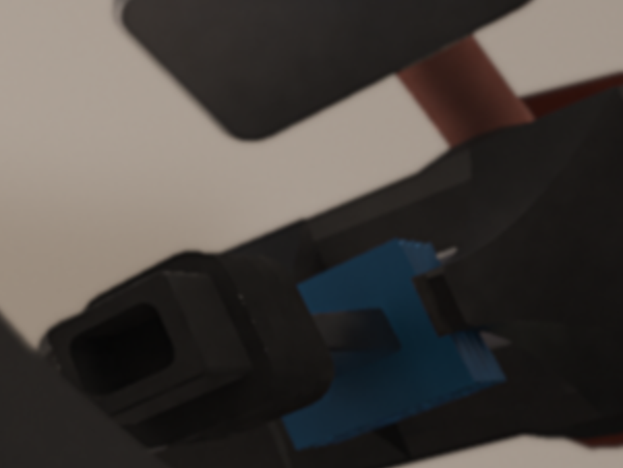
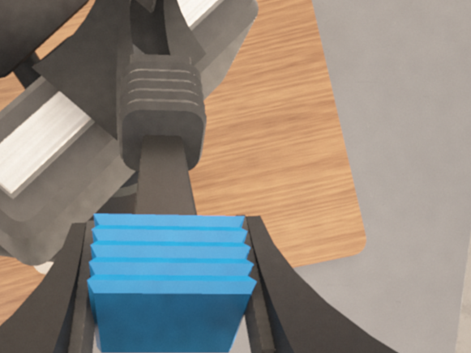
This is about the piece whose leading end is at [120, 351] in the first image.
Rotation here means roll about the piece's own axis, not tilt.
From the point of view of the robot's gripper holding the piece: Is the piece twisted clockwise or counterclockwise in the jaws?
clockwise

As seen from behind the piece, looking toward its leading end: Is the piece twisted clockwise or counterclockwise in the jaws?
clockwise

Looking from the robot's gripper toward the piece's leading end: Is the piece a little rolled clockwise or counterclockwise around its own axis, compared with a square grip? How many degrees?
clockwise, 4.7 degrees

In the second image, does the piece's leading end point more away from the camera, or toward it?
away

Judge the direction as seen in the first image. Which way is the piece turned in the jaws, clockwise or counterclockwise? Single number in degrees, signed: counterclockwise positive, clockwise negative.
4.7
